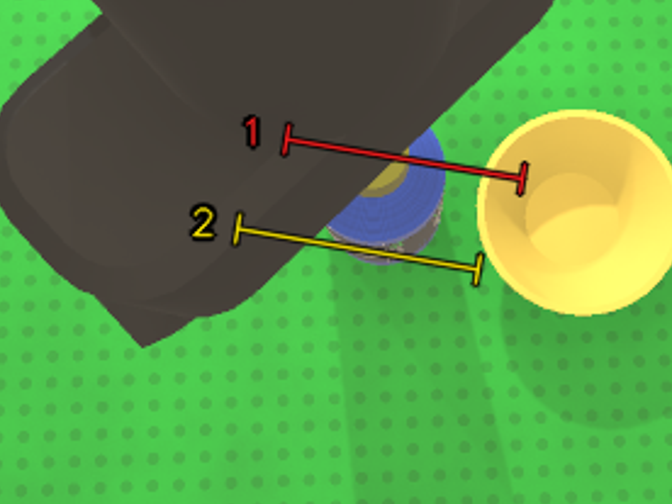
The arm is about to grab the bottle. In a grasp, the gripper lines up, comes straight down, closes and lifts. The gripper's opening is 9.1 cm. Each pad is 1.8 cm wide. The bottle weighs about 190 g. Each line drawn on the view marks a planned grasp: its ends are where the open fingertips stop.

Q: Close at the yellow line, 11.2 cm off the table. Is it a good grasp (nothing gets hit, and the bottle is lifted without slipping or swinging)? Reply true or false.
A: false
